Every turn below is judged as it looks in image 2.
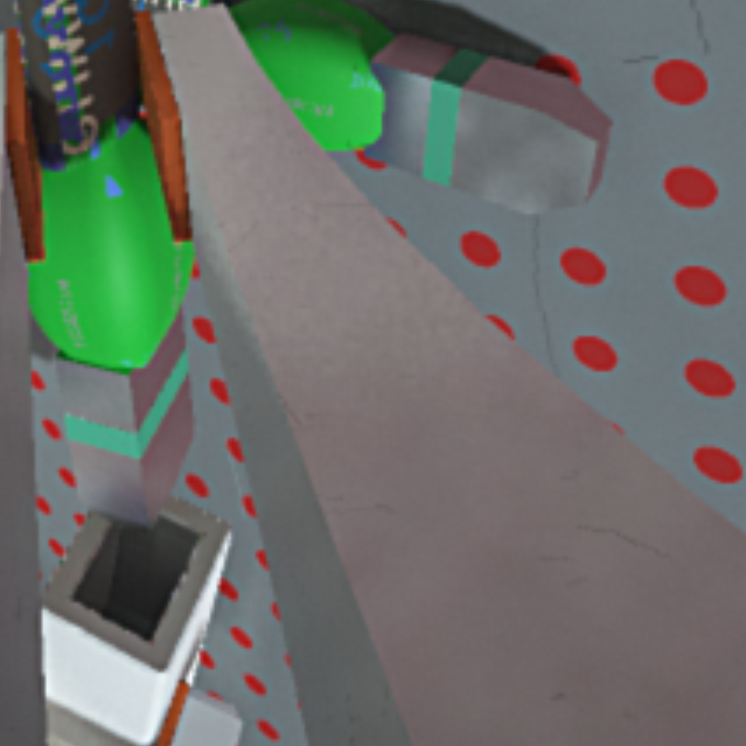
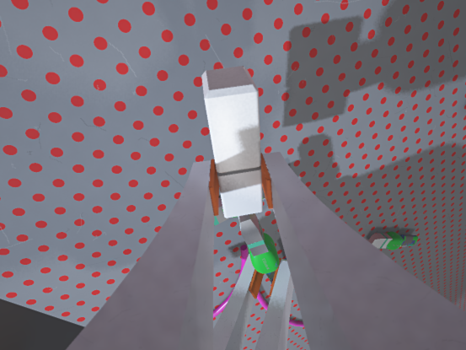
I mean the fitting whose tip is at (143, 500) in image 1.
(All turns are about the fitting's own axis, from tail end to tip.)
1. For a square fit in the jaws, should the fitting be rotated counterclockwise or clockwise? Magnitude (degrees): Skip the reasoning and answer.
30° clockwise
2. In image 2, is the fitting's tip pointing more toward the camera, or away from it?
toward
